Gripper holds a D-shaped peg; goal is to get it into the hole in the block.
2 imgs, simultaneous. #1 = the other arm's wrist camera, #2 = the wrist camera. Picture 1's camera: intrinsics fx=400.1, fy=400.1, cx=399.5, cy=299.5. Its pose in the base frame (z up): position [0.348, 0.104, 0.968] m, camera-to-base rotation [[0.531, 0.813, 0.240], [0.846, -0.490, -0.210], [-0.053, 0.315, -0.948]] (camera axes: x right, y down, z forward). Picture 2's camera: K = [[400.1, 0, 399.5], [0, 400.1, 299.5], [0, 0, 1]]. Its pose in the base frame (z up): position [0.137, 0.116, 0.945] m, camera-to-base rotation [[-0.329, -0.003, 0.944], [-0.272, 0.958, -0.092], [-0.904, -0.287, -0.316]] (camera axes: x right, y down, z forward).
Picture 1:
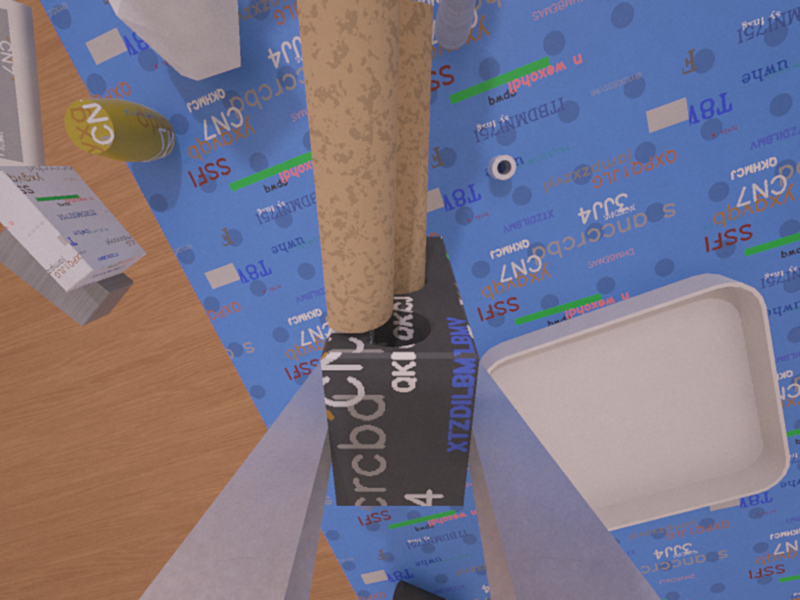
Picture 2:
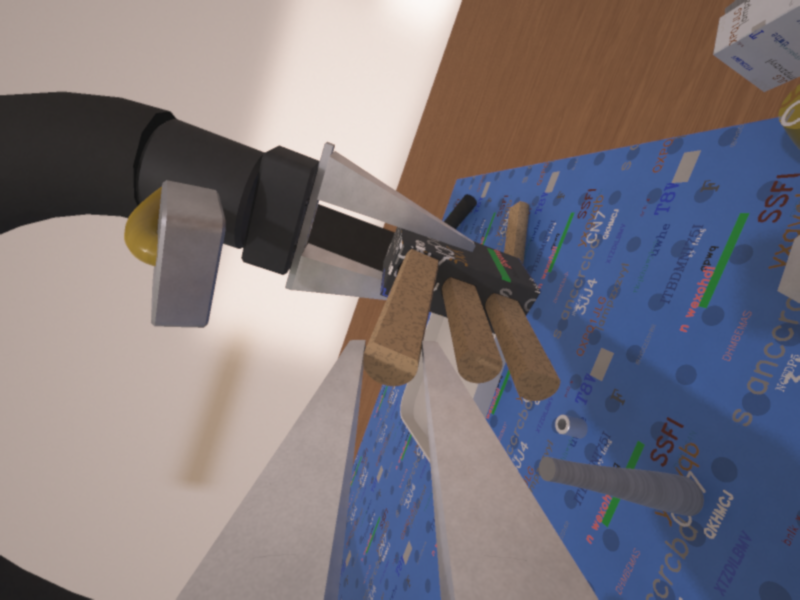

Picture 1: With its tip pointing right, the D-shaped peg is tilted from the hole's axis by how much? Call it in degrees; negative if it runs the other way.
-1
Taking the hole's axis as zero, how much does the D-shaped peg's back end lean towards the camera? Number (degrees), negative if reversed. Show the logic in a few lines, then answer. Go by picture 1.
If it were straight, the D-shaped peg would be seen about 62° from end-on
It's seen about 53° from end-on
Its back end leans 62 - 53 = 9° towards the camera, so its tip points away from the camera
=> 9
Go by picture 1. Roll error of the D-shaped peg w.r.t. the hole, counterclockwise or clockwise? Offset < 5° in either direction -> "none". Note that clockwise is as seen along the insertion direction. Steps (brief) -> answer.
Across its tip, its midline runs from [325, 307] to [384, 308]
Matched to the hole, that would run from [325, 307] to [384, 308]
So it's rolled about 0°
=> none
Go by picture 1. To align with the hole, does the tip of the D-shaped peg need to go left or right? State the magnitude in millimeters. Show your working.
Tip at [355, 308], hole at [393, 324]
Gap along the axis ≈ 5.3 mm
Pushed straight in, it lands at [355, 323]
Its miss has a component of 37.5 px left
Scale that way ≈ 3.39 px/mm
Offset = 37.5 / 3.39 = 11.1 mm
=> 11.1 mm right
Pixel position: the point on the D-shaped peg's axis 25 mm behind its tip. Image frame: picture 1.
[351, 229]
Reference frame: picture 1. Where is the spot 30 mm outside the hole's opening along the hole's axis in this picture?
[392, 225]
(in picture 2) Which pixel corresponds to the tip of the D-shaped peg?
[421, 263]
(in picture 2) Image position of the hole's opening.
[414, 274]
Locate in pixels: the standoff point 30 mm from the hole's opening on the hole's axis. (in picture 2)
[415, 295]
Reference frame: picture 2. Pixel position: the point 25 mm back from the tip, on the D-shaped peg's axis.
[416, 278]
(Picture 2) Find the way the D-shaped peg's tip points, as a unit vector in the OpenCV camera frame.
[0.16, -0.44, 0.88]
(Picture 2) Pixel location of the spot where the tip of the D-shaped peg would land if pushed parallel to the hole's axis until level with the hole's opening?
[420, 260]
